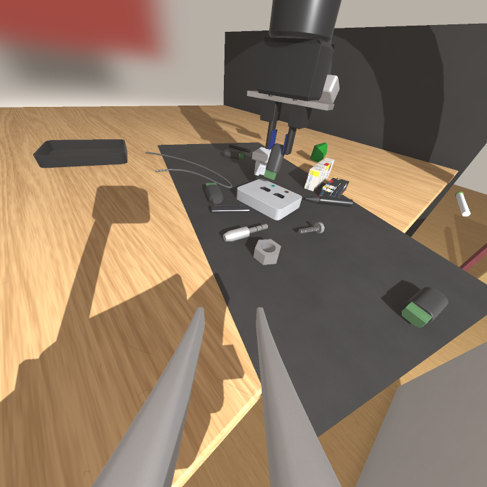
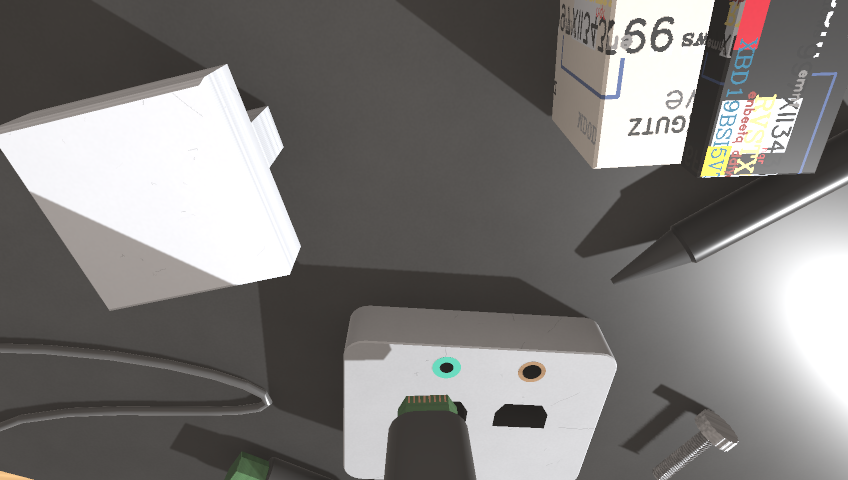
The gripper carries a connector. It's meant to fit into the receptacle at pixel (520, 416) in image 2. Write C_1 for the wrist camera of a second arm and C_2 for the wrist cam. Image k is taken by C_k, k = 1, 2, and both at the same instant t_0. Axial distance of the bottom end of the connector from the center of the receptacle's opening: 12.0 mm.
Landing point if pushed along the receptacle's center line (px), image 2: (426, 379)

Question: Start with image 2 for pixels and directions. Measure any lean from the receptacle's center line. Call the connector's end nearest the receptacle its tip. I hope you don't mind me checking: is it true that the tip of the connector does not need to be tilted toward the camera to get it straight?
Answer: No

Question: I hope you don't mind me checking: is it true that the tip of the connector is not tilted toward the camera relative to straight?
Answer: Yes
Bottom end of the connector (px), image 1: (269, 178)

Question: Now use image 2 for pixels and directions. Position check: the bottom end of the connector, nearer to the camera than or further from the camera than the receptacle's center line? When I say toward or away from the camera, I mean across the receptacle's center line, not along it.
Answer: Nearer

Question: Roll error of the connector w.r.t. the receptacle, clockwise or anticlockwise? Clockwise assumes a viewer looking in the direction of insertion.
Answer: Anticlockwise

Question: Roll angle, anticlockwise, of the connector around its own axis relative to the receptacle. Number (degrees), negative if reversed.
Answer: 6
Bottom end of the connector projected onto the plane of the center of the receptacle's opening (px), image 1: (268, 185)

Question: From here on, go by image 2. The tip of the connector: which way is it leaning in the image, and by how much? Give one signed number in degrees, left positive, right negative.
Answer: 2°

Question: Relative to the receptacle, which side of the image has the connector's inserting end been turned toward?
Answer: Left
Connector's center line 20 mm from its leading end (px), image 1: (273, 165)
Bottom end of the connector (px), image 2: (427, 410)
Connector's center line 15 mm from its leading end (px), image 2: (428, 443)

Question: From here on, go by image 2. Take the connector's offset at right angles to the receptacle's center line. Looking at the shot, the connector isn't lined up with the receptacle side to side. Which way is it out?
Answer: Left
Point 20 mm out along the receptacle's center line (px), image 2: (533, 471)
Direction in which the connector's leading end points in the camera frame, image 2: [-0.01, -0.23, 0.97]
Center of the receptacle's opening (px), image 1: (279, 195)
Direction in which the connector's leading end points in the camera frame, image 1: [-0.26, 0.86, 0.44]

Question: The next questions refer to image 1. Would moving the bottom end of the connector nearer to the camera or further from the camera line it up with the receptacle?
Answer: Nearer

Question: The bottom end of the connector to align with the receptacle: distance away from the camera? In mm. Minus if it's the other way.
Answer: -28.6
